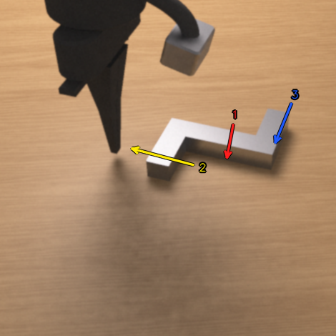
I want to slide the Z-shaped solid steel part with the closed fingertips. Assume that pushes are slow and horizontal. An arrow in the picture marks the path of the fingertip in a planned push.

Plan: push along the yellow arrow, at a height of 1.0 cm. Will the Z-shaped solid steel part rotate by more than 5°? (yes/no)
yes
